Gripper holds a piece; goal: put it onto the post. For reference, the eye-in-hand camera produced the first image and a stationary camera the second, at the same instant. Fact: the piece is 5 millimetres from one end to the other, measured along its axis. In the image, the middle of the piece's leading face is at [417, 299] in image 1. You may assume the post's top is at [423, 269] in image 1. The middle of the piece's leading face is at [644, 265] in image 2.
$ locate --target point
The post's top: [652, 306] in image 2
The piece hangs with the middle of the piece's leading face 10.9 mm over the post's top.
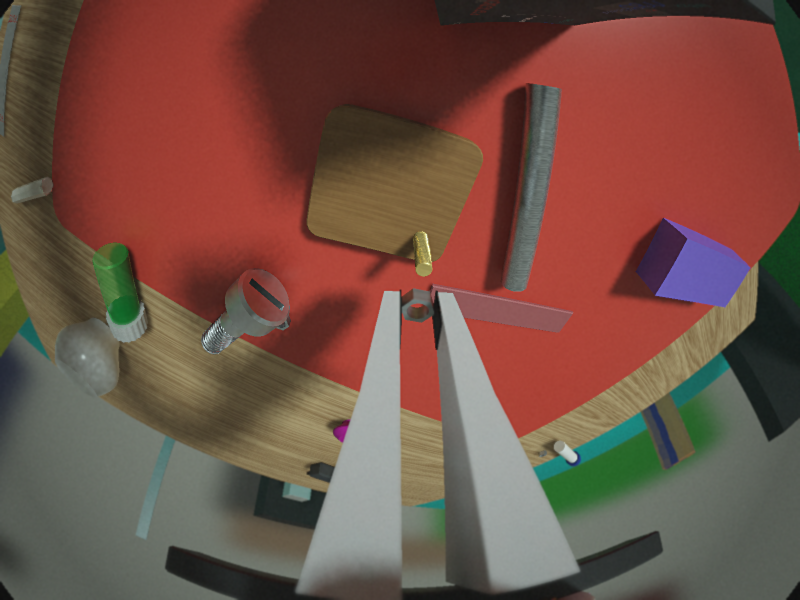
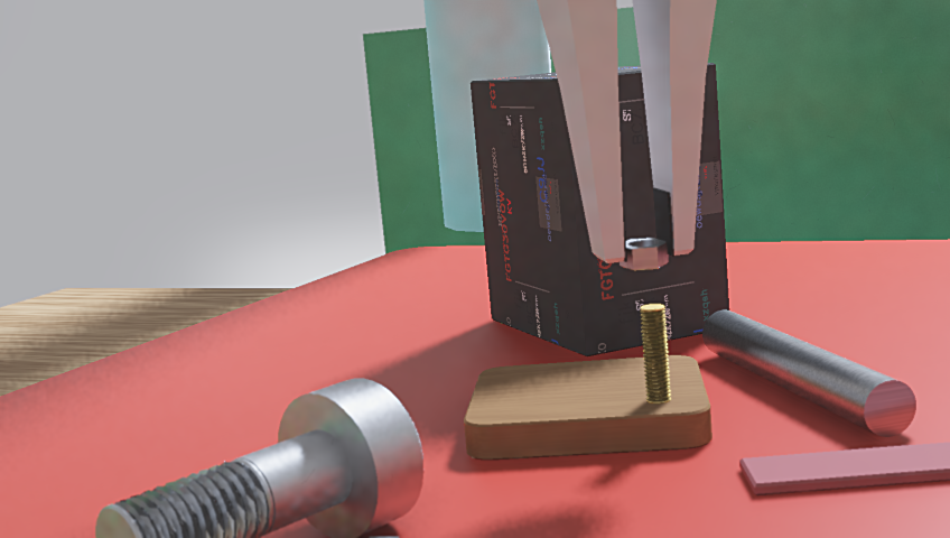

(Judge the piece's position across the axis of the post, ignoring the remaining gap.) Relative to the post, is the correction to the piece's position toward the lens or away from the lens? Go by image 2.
Away from the lens
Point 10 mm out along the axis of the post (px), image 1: [425, 288]
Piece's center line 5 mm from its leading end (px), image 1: [417, 311]
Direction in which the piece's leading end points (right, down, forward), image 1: [0.01, -0.70, 0.71]
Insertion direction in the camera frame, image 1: [0.00, -0.65, 0.76]
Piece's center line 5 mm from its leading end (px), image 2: [643, 243]
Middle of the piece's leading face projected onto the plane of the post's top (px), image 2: [647, 311]
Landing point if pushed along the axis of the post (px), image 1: [415, 279]
